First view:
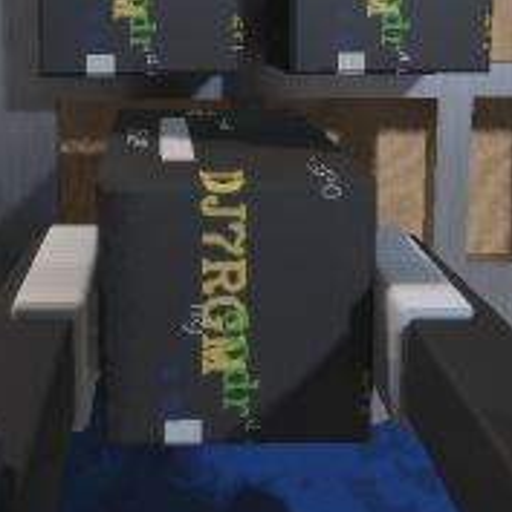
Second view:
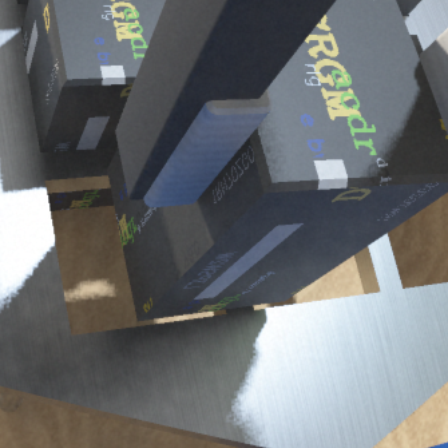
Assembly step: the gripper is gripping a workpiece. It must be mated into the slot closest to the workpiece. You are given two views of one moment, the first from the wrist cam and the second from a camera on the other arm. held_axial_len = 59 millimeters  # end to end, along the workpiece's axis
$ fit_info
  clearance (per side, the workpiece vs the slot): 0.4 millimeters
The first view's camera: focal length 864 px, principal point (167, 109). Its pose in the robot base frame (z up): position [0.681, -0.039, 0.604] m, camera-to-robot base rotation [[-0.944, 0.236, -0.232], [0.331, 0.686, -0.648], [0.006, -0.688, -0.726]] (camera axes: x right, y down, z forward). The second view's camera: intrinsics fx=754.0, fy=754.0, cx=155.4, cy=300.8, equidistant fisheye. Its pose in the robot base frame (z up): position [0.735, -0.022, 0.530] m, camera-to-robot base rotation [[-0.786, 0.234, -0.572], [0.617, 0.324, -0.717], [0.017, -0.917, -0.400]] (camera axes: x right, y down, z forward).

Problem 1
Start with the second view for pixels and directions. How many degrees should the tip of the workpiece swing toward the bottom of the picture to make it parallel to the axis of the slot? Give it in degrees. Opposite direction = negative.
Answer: 0
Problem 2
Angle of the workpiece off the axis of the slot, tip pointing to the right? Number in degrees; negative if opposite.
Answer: 0
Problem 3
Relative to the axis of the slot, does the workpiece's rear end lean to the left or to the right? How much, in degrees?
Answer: 0°
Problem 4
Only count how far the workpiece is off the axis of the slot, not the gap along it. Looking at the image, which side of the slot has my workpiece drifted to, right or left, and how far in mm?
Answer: Right, 10.9 mm
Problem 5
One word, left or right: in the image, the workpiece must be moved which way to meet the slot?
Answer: left
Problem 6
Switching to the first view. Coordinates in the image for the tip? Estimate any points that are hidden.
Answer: (205, 193)
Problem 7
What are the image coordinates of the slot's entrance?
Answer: (144, 185)
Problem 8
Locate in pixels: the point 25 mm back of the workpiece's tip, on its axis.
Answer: (215, 232)
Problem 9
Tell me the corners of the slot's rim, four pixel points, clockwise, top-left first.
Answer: (55, 100), (230, 99), (229, 266), (59, 268)
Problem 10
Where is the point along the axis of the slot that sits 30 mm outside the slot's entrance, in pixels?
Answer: (142, 230)
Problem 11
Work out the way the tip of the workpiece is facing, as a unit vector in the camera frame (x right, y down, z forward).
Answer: [-0.01, -0.13, 0.99]
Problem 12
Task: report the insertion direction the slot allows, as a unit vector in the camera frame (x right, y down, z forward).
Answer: [-0.02, -0.14, 0.99]
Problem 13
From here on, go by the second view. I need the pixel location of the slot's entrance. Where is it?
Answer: (135, 247)
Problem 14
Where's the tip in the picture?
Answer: (195, 237)
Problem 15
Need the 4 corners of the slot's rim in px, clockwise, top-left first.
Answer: (44, 180), (192, 169), (226, 313), (71, 335)
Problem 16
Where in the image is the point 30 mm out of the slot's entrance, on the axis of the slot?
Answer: (183, 183)
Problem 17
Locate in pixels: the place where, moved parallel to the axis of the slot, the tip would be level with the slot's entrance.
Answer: (188, 244)
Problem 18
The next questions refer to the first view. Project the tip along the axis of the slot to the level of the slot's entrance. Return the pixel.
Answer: (204, 187)
